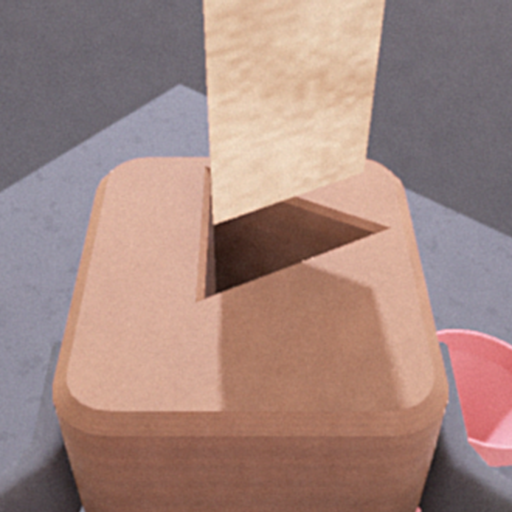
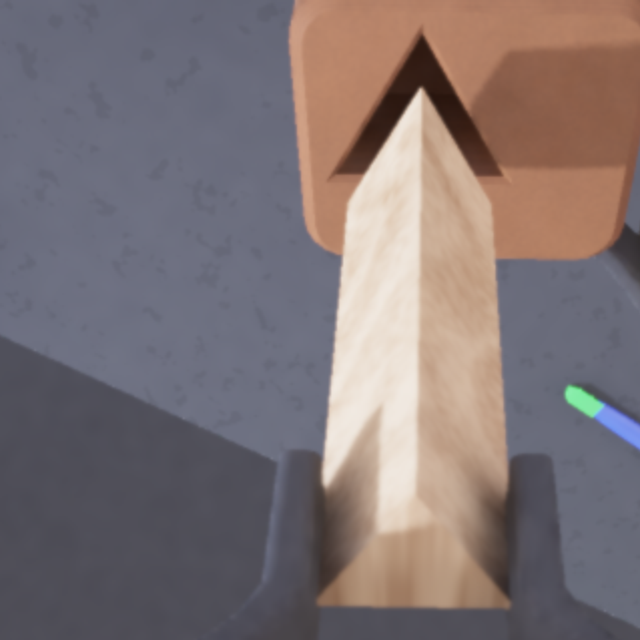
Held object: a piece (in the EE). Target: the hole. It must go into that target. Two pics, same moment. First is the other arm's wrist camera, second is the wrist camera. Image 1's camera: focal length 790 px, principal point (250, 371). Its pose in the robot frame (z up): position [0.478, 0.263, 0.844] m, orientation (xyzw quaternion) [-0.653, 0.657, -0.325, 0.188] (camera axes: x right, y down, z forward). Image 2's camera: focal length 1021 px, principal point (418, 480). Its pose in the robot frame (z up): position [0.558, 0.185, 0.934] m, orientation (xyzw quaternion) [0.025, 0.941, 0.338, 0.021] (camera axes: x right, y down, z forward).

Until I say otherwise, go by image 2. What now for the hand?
It's lined up and straight, so guide it straight in.
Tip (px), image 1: (265, 172)
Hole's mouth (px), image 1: (264, 227)
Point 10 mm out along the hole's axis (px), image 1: (265, 164)
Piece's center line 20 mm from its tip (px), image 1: (267, 14)
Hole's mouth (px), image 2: (421, 134)
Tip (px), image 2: (420, 167)
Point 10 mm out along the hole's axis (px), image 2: (420, 171)
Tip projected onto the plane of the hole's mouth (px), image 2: (421, 134)
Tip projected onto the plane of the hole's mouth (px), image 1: (264, 227)
